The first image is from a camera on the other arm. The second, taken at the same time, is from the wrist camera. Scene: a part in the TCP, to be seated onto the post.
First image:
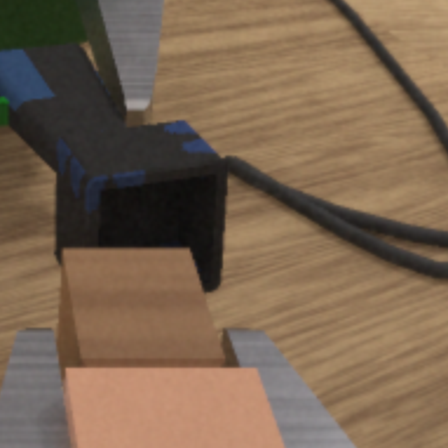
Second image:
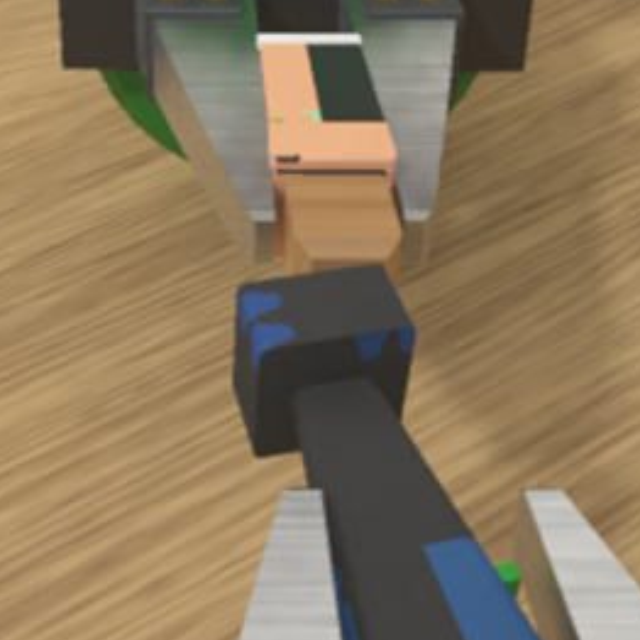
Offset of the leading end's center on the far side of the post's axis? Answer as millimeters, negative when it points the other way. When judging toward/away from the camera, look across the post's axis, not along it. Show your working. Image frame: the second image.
The second image: leading end at (306, 326), post at (347, 290)
The first image: leading end at (156, 237), post at (118, 283)
Let g be the gap along the axis, d the offset away from the second image's camera, and s the offset to the right in the second image
s ≈ -5.4 mm
In the second image it looks 3.1 mm out along the axis: 0.6 g + 0.8 d + 0.03 s = 3.1
In the first image it looks 3.9 mm out along the axis: 0.7 g - 0.65 d + 0.29 s = 3.9
Solving: g = 6.8 mm, d = -1.0 mm
Answer: -1.0

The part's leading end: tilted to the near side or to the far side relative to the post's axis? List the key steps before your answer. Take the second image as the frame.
If it were straight, the part would be seen about 38° from end-on
It's seen about 49° from end-on
Its rear end leans 49 - 38 = 11° to the far side, so its leading end points to the near side
Answer: Near side

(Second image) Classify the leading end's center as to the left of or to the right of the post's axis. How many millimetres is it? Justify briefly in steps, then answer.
Leading end at (306, 326), post at (347, 290)
Gap along the axis ≈ 6.9 mm
Pushed straight on, it lands at (301, 289)
Its miss has a component of 45.3 px left
Scale that way ≈ 8.38 px/mm
Offset = 45.3 / 8.38 = 5.4 mm
Answer: 5.4 mm left

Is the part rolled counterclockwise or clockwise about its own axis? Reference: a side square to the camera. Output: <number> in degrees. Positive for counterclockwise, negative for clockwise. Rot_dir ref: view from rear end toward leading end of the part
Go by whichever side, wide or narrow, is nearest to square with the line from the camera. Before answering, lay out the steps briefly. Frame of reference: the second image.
Across its leading end, its midline runs from (233, 337) to (376, 315)
Square to the camera, that would run from (236, 354) to (375, 297)
So it's rolled about 19° clockwise
Answer: -19

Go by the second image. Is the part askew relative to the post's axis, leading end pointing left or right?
Left

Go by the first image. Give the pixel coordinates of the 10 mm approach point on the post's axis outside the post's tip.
(103, 219)

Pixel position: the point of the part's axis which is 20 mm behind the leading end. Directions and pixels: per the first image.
(91, 150)

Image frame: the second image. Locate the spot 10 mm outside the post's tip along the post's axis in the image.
(357, 344)

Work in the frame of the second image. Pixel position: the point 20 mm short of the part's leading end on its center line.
(366, 475)

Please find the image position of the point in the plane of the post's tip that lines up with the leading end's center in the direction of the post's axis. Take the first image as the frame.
(170, 283)
